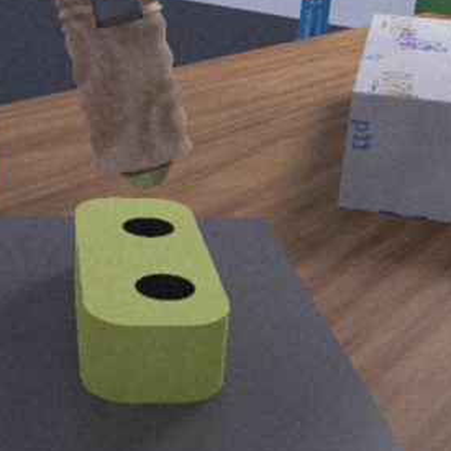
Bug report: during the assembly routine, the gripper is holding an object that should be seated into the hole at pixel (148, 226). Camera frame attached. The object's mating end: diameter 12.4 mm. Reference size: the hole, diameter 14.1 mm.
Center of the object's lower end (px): (149, 184)
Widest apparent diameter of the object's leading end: 29 px
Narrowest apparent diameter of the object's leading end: 7 px
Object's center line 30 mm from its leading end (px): (120, 54)
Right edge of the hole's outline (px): (174, 228)
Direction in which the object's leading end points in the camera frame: [0.22, 0.95, 0.22]
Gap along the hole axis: 23.0 mm
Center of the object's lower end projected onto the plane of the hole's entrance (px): (144, 275)
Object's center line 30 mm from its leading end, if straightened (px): (157, 53)
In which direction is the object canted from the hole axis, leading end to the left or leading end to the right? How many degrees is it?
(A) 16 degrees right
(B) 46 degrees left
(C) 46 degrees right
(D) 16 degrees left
A
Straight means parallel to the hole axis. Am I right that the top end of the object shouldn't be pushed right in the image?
No
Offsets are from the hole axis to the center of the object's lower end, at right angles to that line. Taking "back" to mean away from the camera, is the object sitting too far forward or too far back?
too far forward
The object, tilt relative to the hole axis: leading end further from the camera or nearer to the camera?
Nearer
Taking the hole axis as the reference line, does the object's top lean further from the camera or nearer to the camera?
Further
